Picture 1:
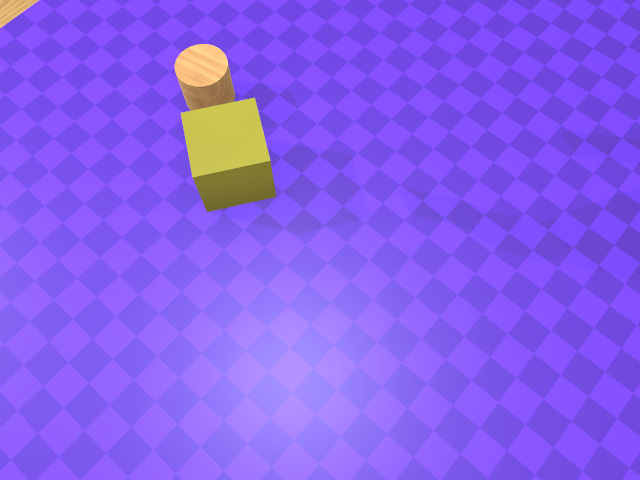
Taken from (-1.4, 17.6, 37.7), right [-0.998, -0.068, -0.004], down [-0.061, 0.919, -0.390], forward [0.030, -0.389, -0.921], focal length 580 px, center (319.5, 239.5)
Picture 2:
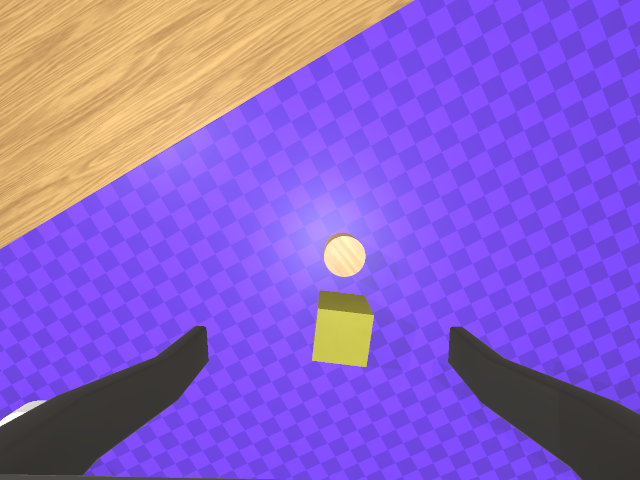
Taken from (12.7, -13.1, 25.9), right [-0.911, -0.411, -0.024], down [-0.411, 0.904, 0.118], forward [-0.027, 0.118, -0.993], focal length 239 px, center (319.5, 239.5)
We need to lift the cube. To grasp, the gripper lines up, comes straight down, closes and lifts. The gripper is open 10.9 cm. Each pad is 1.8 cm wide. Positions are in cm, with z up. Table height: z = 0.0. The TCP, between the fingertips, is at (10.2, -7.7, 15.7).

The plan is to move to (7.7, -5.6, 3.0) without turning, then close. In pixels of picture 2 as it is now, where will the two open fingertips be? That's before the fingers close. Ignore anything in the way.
(285, 301) and (395, 301)

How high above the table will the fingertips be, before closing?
3.0 cm

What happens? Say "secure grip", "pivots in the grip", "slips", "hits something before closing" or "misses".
secure grip

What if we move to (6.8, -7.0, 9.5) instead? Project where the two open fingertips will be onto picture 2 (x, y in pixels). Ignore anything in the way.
(289, 323) and (442, 323)
